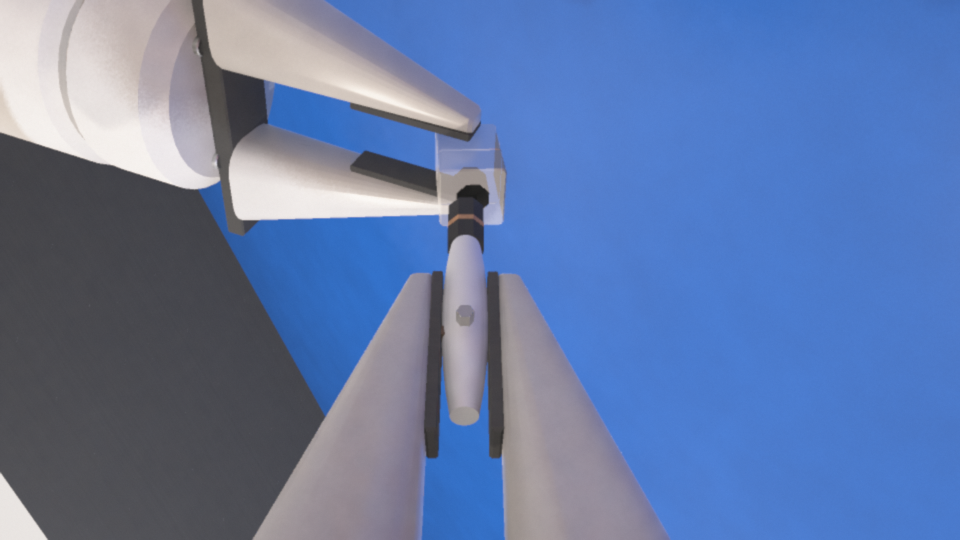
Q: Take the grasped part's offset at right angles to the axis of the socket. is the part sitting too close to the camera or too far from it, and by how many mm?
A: too close to the camera, 10.7 mm
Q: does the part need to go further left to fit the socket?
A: no
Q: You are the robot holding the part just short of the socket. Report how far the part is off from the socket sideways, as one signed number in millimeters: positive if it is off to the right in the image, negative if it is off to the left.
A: -1.9 mm
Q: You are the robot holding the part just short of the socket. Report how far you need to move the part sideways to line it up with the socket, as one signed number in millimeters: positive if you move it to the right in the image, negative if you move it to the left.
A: +1.9 mm
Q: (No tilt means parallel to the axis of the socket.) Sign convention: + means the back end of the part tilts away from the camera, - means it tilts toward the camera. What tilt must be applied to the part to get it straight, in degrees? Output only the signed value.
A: -7
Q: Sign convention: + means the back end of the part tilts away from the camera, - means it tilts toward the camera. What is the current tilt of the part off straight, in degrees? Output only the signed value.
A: +7
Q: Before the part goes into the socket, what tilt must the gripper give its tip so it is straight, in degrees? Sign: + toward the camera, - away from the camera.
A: -7°
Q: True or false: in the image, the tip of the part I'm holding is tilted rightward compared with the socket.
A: True
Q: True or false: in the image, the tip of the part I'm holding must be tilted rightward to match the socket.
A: False
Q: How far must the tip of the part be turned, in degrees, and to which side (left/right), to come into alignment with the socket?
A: 6 degrees, left
